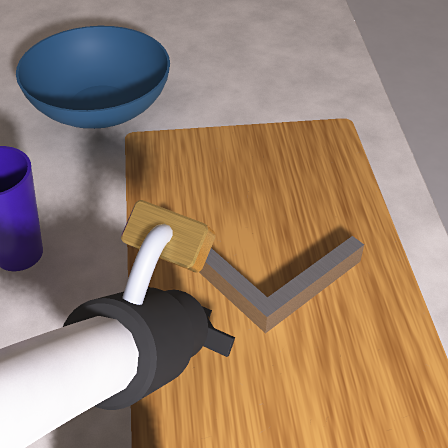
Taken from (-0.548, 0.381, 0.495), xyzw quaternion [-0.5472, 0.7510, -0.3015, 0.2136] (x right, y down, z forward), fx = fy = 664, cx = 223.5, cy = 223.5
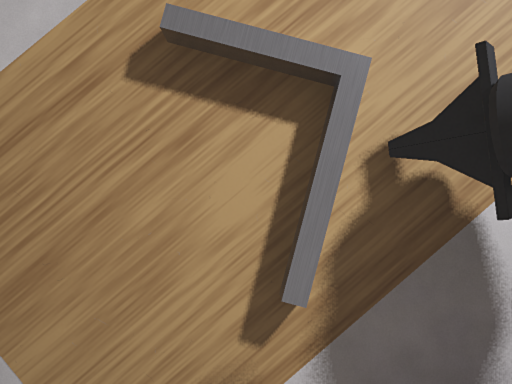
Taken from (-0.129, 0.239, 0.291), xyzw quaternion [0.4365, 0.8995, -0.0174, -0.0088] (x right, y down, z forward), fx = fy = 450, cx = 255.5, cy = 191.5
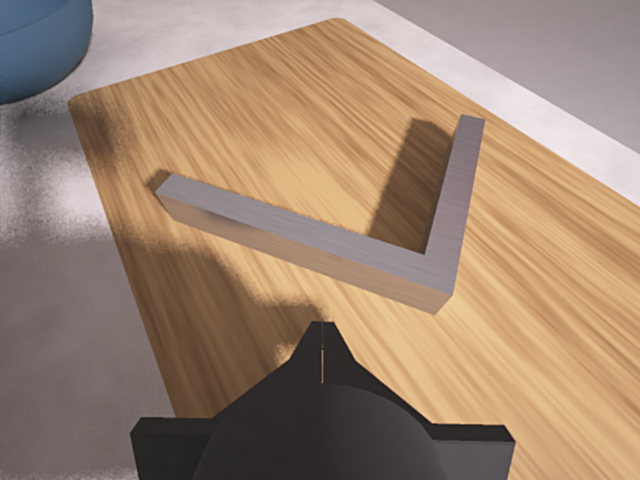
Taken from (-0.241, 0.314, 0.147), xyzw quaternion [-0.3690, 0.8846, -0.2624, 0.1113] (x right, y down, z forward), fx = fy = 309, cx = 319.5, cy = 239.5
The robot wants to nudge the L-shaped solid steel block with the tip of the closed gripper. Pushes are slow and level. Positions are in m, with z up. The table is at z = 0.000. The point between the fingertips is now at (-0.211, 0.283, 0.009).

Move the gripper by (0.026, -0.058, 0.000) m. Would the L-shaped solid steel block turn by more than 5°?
No.

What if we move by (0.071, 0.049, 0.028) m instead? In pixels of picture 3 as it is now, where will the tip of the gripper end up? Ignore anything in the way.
(112, 267)

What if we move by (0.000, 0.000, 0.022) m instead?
(323, 310)

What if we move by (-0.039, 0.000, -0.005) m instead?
(389, 398)

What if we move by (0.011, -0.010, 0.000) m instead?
(321, 297)
